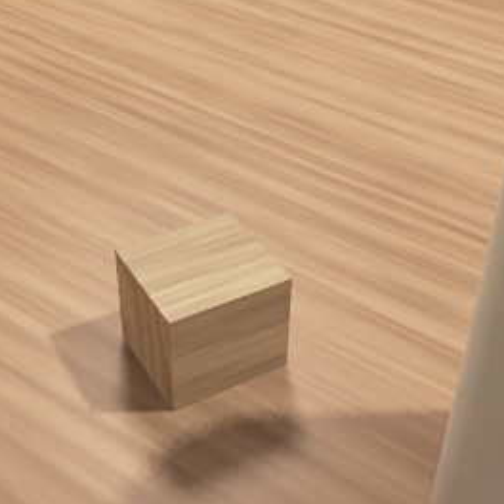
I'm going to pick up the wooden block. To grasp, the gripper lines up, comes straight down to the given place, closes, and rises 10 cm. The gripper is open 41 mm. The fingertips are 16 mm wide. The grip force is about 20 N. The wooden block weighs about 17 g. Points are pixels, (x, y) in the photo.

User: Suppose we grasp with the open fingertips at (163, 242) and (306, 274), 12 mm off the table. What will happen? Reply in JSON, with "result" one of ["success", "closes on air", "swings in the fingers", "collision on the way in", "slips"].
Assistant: {"result": "slips"}
